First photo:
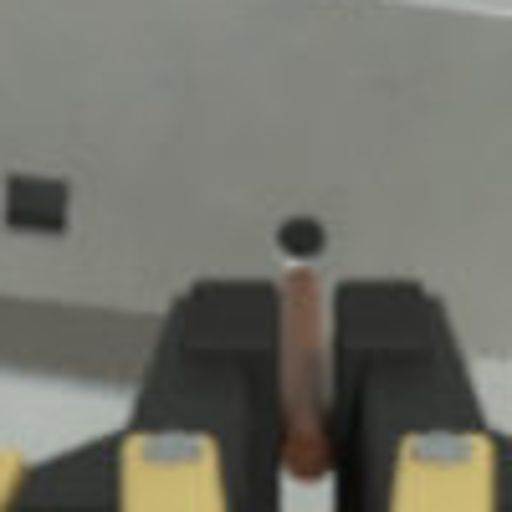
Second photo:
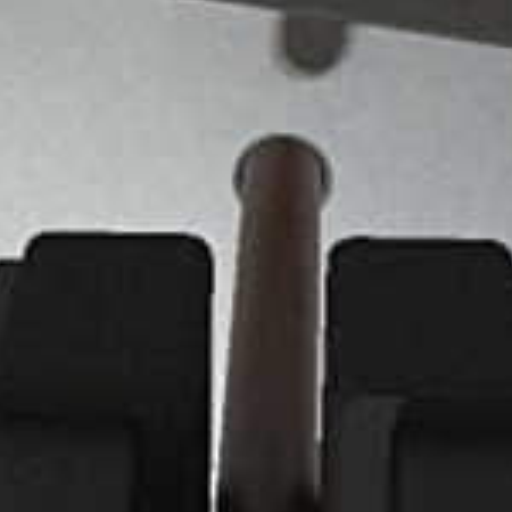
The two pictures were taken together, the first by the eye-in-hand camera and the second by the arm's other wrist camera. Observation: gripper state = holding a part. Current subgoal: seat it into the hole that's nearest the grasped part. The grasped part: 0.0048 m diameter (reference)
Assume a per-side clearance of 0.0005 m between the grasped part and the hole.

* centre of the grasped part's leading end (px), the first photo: x=301, y=286
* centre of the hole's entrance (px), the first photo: x=300, y=241
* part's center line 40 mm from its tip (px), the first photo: x=306, y=420
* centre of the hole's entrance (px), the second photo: x=282, y=180
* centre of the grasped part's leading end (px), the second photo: x=282, y=172
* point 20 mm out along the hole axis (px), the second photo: x=282, y=298
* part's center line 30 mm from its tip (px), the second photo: x=270, y=414
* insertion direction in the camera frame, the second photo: [-0.02, -0.35, 0.94]
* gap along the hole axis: 6.8 mm
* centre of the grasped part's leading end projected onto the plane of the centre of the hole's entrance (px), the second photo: x=282, y=137
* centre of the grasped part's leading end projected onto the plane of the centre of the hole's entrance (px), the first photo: x=301, y=265
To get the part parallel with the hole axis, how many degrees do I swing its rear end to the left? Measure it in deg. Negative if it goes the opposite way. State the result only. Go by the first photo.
1
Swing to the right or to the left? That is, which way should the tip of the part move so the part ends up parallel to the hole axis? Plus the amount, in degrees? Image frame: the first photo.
right, 1 deg
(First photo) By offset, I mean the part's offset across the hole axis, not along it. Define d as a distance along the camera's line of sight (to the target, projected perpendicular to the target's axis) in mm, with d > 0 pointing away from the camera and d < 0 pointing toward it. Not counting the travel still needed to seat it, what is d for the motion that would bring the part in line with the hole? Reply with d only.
-3.0
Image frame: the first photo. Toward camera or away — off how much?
3.0 mm away from the camera.
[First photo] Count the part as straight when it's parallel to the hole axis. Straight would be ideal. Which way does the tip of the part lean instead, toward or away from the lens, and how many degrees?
Away from the lens, 4°
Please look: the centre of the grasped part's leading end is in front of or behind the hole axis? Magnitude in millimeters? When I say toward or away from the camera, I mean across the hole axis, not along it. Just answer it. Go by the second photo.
in front, 3.0 mm
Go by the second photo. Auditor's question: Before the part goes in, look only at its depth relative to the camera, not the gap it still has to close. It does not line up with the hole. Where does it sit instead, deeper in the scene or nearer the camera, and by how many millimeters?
Nearer the camera, 3.0 mm
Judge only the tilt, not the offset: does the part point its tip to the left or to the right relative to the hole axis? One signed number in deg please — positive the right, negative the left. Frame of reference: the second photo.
1
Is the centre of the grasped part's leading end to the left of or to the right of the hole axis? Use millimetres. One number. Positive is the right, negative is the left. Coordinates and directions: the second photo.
0.0
